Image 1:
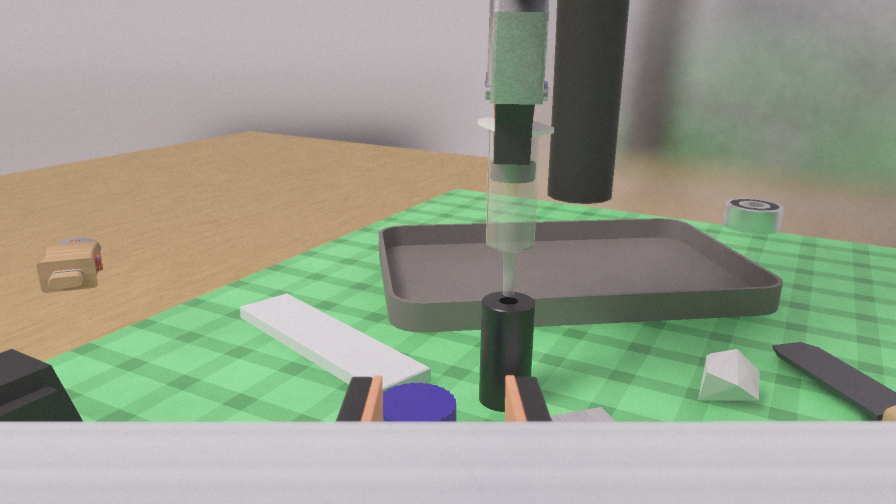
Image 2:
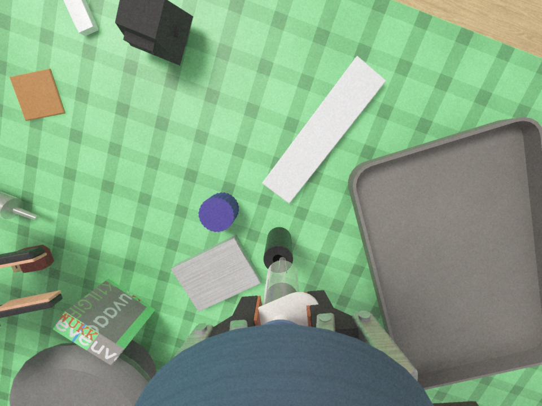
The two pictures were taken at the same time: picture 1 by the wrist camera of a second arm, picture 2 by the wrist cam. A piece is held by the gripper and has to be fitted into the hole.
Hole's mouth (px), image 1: [508, 300]
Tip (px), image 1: [508, 294]
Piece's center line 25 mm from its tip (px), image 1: [510, 234]
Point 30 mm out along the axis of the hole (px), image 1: [511, 227]
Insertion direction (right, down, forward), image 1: [-0.01, 0.94, 0.33]
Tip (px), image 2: [282, 260]
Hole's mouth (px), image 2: [278, 259]
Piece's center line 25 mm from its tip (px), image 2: [282, 277]
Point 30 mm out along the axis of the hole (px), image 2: [277, 280]
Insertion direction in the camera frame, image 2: [0.03, -0.23, 0.97]
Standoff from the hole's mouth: 1 mm
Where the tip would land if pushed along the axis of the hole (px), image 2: [282, 259]
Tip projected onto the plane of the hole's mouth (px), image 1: [508, 297]
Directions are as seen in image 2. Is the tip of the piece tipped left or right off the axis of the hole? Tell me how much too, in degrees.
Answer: 0°
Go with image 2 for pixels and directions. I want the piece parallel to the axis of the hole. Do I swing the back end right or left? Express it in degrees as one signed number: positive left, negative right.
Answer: 0
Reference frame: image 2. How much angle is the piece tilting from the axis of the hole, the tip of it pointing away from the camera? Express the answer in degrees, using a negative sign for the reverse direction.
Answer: 0
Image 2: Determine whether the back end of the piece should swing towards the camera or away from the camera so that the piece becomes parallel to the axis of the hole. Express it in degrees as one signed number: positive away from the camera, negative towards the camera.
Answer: 0
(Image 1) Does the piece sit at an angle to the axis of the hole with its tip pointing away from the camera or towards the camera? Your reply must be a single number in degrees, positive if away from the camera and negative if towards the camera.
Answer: 0
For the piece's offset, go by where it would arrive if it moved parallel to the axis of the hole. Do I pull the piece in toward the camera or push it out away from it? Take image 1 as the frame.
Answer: Pull it in toward the camera, 3 mm.
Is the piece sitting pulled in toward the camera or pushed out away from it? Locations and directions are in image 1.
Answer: Pushed out away from the camera, 3 mm.
